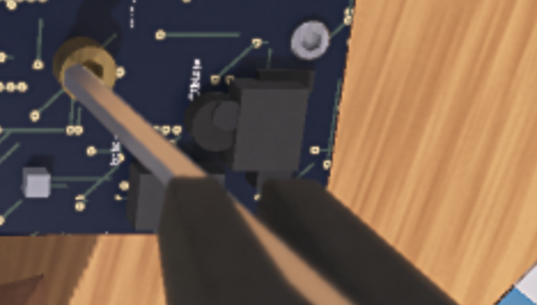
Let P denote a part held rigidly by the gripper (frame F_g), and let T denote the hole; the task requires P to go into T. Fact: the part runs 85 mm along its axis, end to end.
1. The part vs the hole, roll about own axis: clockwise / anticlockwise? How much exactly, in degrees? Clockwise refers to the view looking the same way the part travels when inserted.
Clockwise, 2 degrees

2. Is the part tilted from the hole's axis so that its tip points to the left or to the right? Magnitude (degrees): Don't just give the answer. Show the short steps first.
Tip at (76, 77)
50 mm back along its center line: (248, 237)
If it were straight, that would be at (204, 237)
The difference has a component of 44.4 px to the right
At about 12.5 px/mm, that's 44.4 / 12.5 = 3.6 mm
Its rear end leans asin(3.6 / 50) = 4° that way, so its tip points to the left
So: Left, 4 degrees

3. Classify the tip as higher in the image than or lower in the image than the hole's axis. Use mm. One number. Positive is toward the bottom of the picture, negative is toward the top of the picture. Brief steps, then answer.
Tip at (76, 77), hole at (88, 74)
Gap along the axis ≈ 3.5 mm
Pushed straight in, it lands at (70, 69)
Its miss has a component of 5.1 px toward the top of the picture
Scale that way ≈ 8.44 px/mm
Offset = 5.1 / 8.44 = 0.6 mm
So: -0.6

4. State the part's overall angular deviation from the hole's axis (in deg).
4 degrees
